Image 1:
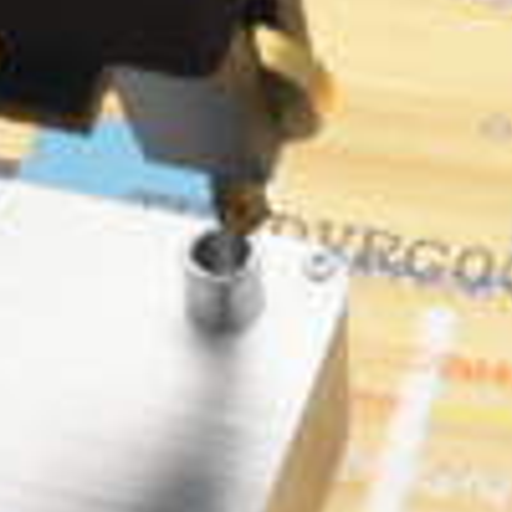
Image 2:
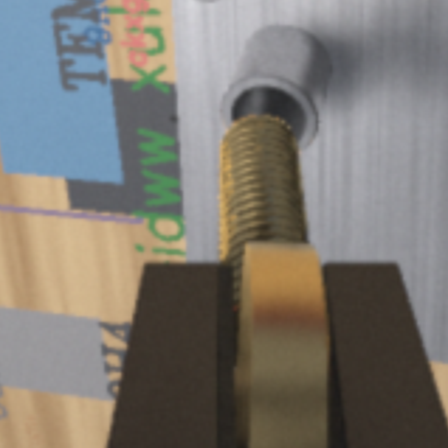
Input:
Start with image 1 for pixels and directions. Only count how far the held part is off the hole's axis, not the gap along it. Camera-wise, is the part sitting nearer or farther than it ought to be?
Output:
nearer
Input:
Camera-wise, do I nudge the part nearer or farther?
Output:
farther
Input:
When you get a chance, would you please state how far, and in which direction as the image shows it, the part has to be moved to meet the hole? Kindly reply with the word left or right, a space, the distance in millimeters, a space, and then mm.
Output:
left 4 mm
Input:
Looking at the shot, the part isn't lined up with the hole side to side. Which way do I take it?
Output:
Left
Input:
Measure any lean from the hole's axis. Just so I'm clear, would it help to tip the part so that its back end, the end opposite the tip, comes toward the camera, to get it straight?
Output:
No
